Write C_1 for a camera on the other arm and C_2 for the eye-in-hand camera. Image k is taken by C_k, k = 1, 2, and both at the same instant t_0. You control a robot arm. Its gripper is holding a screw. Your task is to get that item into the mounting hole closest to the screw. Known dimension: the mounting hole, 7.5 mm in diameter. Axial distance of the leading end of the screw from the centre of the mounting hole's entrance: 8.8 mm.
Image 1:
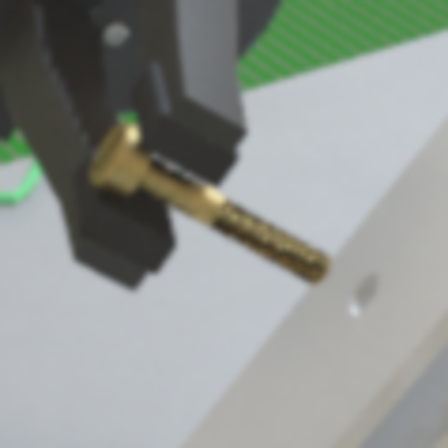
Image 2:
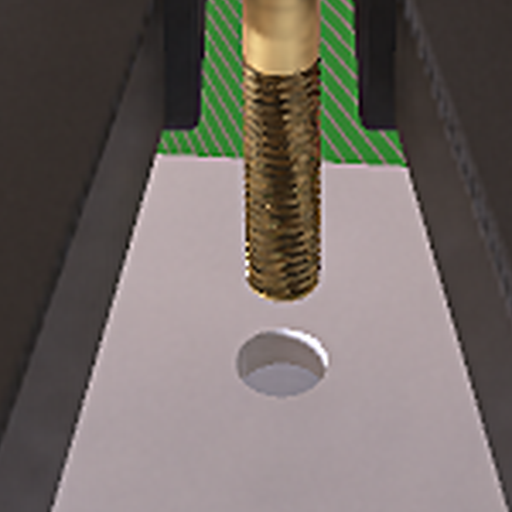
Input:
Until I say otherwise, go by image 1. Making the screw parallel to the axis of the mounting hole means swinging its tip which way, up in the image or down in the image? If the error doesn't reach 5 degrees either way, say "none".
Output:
none
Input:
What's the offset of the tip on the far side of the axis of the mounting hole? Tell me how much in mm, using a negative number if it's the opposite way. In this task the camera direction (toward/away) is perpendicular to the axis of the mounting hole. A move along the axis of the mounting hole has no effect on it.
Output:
0.0
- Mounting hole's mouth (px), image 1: [364, 293]
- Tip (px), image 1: [321, 271]
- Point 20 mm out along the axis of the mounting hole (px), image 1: [266, 239]
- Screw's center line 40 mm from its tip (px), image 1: [118, 157]
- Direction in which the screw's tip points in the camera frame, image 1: [0.82, 0.46, 0.34]
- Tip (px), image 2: [283, 278]
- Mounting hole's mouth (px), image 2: [281, 362]
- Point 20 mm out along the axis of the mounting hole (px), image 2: [280, 165]
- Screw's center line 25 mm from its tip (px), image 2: [281, 16]
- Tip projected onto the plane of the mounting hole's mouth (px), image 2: [283, 362]
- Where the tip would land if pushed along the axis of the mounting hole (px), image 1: [364, 294]
